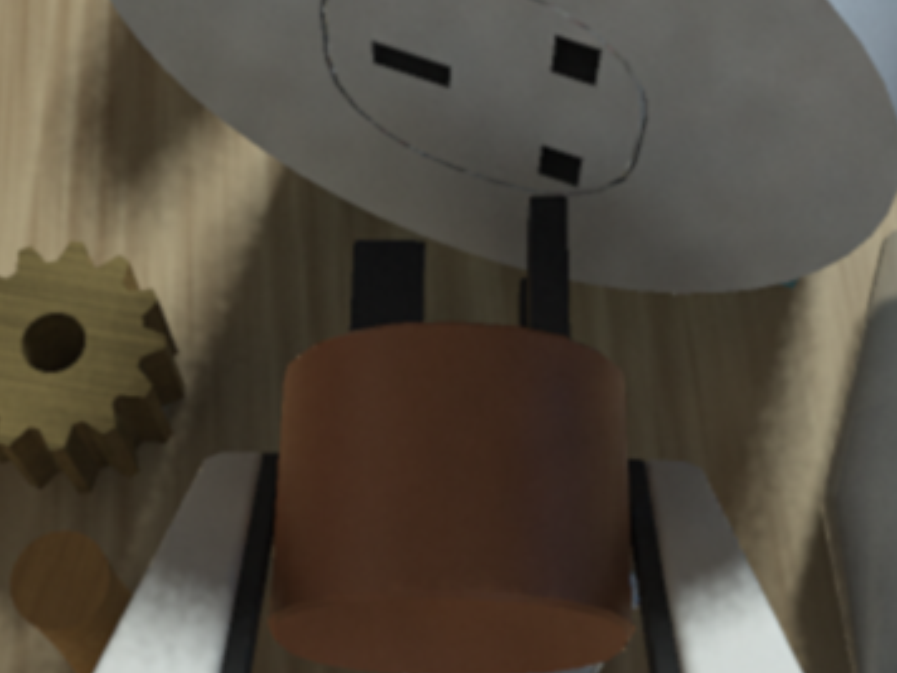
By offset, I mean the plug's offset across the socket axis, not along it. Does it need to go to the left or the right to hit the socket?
left
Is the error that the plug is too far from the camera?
Yes
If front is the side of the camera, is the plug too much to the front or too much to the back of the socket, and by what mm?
Too much to the back, 22.5 mm.
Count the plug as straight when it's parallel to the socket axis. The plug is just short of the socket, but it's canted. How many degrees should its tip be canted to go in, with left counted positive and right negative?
-20°
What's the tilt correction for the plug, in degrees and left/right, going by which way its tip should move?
20° right
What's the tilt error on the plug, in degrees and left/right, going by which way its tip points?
20° left
